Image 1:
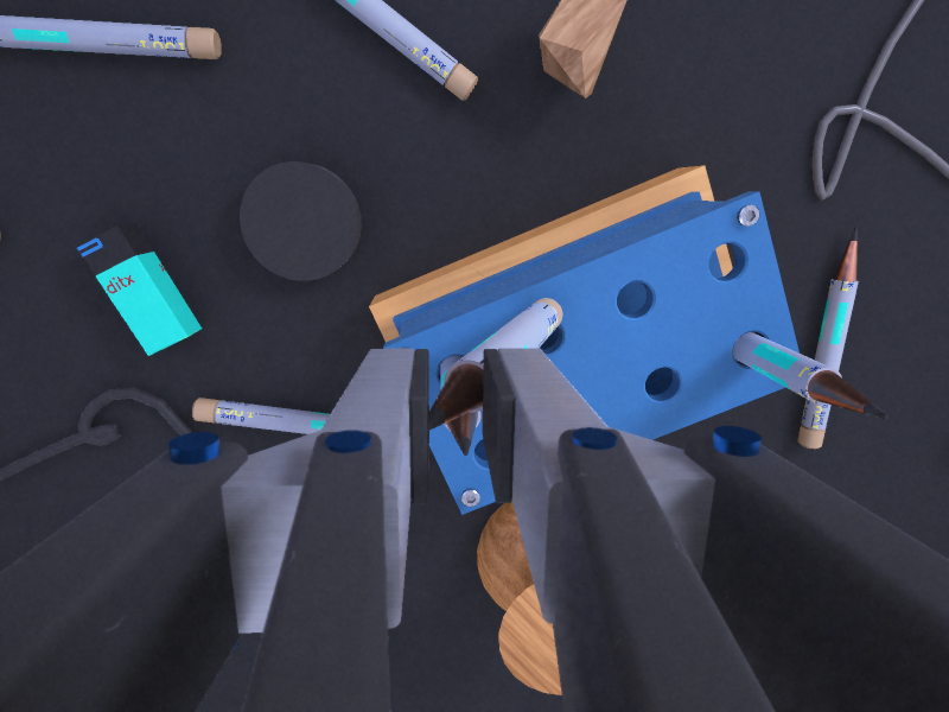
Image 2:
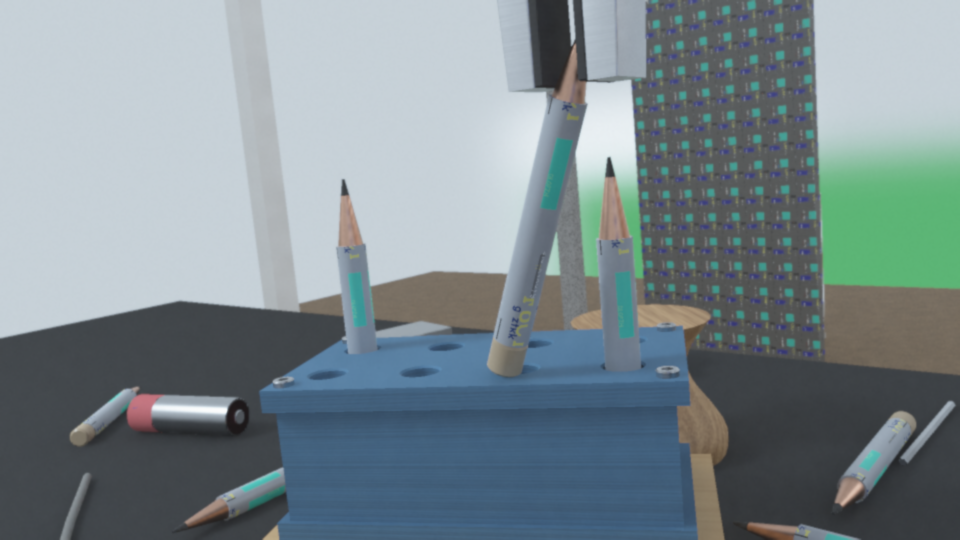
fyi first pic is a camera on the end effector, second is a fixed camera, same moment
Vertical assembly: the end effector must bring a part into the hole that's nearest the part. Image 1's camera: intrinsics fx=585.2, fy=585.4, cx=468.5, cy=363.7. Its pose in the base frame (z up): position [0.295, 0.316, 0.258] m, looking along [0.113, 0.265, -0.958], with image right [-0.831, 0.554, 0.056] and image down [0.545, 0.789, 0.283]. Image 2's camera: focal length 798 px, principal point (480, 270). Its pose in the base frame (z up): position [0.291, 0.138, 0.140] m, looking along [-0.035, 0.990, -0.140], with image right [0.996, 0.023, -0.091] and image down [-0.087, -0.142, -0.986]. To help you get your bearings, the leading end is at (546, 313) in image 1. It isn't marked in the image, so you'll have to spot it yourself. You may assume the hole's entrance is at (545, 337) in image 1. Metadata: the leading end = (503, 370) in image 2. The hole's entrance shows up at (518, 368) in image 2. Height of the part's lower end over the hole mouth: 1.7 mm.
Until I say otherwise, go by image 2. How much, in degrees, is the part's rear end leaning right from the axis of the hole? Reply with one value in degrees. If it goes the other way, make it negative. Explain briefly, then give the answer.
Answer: Leading end at (503, 370)
50 mm back along its center line: (541, 210)
If it were straight, that would be at (488, 200)
The difference has a component of 51.4 px right
At about 3.59 px/mm, that's 51.4 / 3.59 = 14.3 mm
Its rear end leans asin(14.3 / 50) = 17° that way, so its leading end points left
Answer: 17

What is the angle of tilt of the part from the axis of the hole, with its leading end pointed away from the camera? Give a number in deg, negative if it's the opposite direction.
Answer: 13

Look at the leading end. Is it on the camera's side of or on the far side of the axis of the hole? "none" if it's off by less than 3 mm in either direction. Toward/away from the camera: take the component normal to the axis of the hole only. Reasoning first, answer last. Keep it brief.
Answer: Image 2: leading end at (503, 370), hole at (518, 368)
Image 1: leading end at (546, 313), hole at (545, 337)
Let g be the gap along the axis, d the offset away from image 2's camera, and s the offset to the right in image 2
s ≈ -4.5 mm
In image 2 it looks -0.2 mm out along the axis: 0.96 g + 0.26 d = -0.2
In image 1 it looks -5.7 mm out along the axis: 0.3 g + 0.95 d - 0.06 s = -5.7
Solving: g = 1.6 mm, d = -6.8 mm
Answer: Camera's side
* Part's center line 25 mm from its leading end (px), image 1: (530, 329)
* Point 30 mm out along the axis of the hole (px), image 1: (564, 363)
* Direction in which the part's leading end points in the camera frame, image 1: [0.31, -0.25, 0.92]
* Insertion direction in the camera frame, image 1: [-0.06, -0.28, 0.96]
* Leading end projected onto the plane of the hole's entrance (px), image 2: (504, 375)
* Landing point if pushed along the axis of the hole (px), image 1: (545, 312)

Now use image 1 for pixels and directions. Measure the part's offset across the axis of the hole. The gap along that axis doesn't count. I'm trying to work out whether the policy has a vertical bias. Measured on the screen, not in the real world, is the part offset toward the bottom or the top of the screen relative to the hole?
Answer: Top

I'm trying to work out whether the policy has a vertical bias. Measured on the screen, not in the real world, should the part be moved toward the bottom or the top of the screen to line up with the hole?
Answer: Bottom
